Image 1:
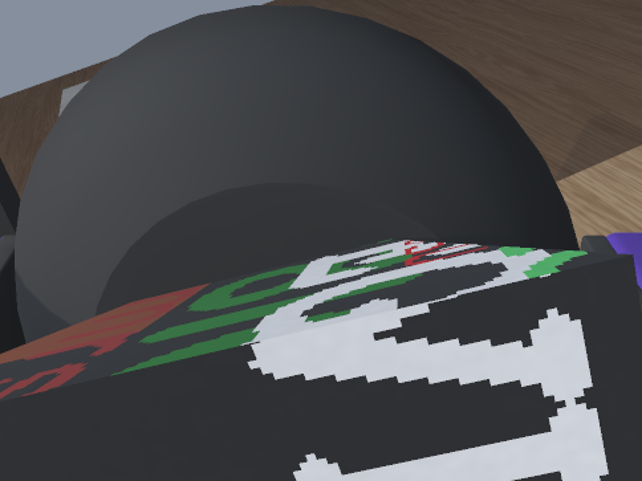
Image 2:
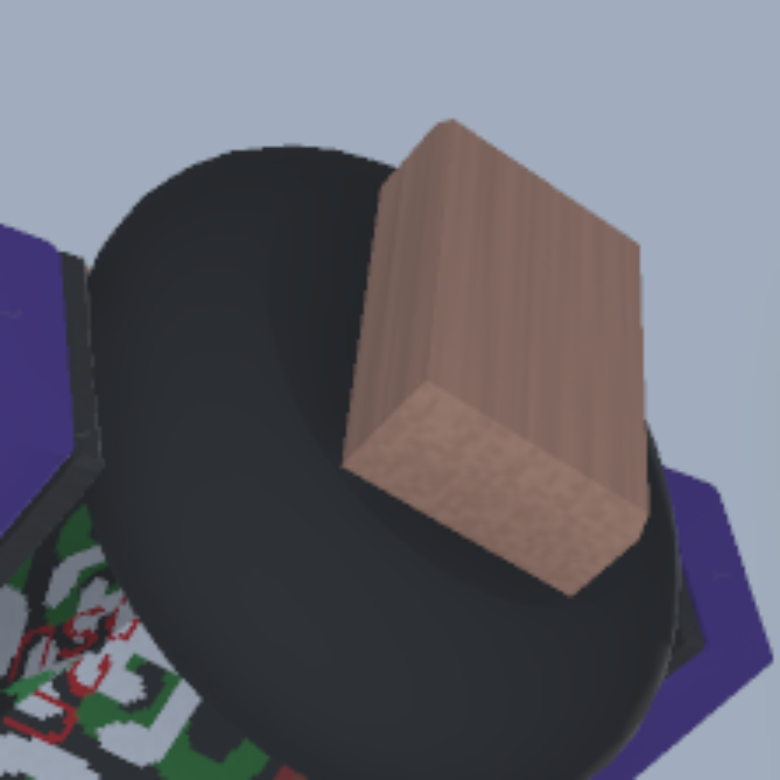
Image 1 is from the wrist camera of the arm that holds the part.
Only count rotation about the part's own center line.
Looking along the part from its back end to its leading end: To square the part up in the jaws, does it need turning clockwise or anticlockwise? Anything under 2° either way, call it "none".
Clockwise
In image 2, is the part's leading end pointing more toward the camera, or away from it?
Toward
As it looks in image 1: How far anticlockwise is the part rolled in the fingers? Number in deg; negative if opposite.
16
